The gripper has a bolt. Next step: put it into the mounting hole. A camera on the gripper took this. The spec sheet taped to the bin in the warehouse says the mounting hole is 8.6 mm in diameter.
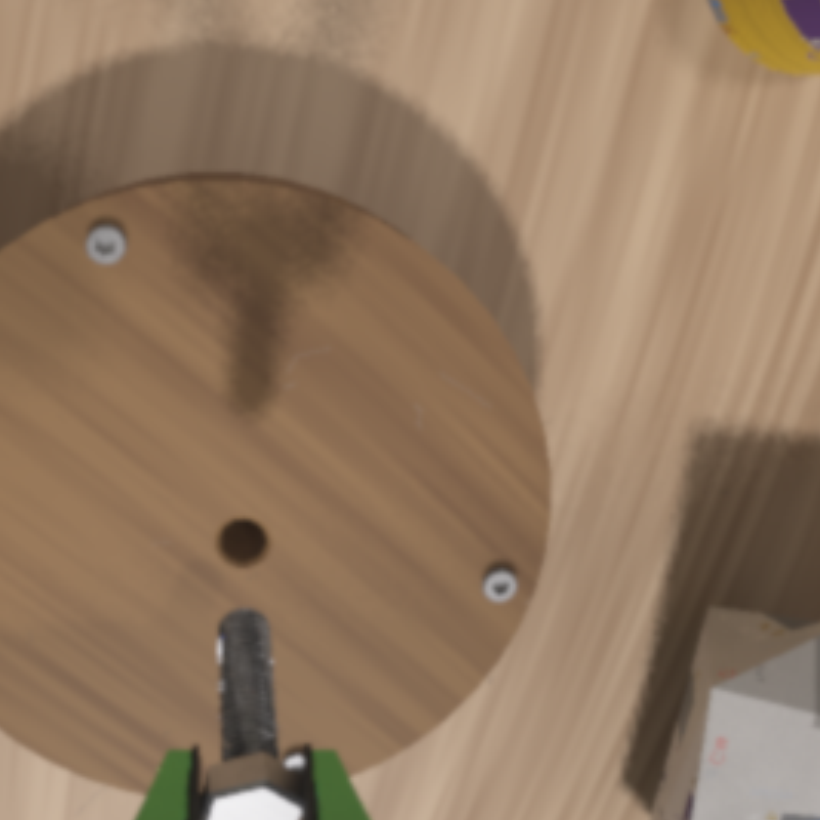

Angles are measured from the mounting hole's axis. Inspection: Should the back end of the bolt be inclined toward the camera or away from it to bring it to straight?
The back end should be inclined 12° toward the camera.
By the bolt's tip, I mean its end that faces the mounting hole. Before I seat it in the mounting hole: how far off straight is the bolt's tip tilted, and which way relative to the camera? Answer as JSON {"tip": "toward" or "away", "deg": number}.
{"tip": "toward", "deg": 12}
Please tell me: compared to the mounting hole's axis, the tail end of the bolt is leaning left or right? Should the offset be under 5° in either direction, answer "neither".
neither
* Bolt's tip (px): (243, 626)
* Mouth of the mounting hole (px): (242, 542)
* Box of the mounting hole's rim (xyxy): [218, 520, 266, 563]
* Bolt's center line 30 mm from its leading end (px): (251, 775)
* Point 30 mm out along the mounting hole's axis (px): (243, 621)
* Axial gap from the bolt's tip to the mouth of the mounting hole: 31.2 mm
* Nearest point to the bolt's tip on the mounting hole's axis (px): (243, 624)
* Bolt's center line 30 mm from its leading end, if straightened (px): (245, 738)
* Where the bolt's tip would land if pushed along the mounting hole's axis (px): (242, 543)
